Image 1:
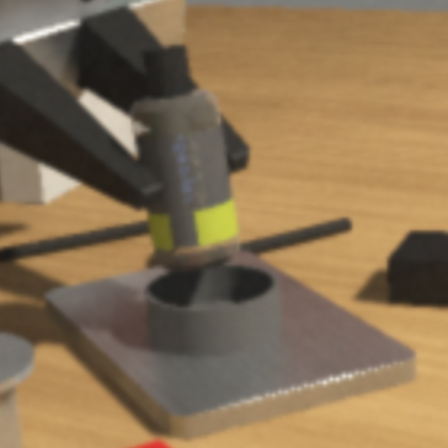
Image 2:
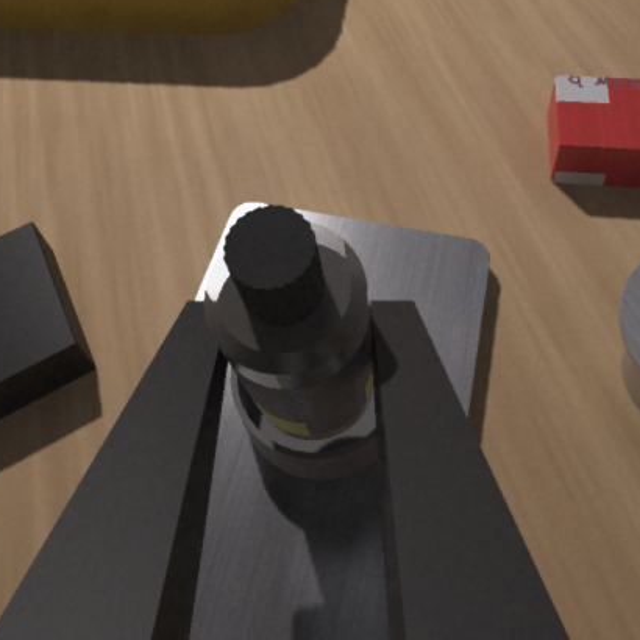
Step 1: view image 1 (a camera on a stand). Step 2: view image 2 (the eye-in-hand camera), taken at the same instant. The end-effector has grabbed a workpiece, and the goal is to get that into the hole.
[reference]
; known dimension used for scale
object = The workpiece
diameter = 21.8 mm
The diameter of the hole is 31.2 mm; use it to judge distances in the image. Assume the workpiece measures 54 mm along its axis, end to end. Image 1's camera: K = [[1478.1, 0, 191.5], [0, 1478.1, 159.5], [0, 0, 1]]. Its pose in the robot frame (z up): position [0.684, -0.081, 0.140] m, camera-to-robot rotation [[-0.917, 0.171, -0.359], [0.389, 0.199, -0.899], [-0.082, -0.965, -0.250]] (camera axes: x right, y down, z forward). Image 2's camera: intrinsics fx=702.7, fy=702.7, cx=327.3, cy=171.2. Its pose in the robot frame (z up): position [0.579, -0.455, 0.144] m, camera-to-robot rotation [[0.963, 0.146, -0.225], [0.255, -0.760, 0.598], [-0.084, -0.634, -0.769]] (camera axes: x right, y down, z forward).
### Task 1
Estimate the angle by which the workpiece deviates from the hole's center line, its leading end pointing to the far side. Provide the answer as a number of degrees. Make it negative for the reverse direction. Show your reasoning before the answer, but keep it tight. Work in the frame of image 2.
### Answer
Leading end at (315, 379)
50 mm back along its center line: (274, 261)
If it were straight, that would be at (276, 218)
The difference has a component of 40.4 px to the near side
At about 6.67 px/mm, that's 40.4 / 6.67 = 6.1 mm
Its top leans asin(6.1 / 50) = 7° that way, so its leading end points to the far side
Final answer: 7
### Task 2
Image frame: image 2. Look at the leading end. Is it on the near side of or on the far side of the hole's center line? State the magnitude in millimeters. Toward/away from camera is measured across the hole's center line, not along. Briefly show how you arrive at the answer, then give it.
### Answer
Image 2: leading end at (315, 379), hole at (318, 368)
Image 1: leading end at (199, 262), hole at (211, 285)
Let g be the gap along the axis, d the offset away from image 2's camera, and s the offset to the right in image 2
s ≈ -1.0 mm
In image 2 it looks -1.8 mm out along the axis: 0.41 g + 0.91 d + 0.01 s = -1.8
In image 1 it looks 6.1 mm out along the axis: 0.94 g - 0.21 d - 0.25 s = 6.1
Solving: g = 5.3 mm, d = -4.3 mm
Final answer: 4.3 mm to the near side
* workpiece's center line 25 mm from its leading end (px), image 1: (183, 165)
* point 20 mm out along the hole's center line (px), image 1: (205, 209)
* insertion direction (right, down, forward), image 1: [0.08, 0.96, 0.25]
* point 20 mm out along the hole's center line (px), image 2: (306, 318)
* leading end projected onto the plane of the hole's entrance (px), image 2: (317, 391)
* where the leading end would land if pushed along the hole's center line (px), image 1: (200, 281)
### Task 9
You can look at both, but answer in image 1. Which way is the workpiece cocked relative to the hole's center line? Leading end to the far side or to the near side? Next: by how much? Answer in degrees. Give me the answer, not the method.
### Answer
6° to the near side
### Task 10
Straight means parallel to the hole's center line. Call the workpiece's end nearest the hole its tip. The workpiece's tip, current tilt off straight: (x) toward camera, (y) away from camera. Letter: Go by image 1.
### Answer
x
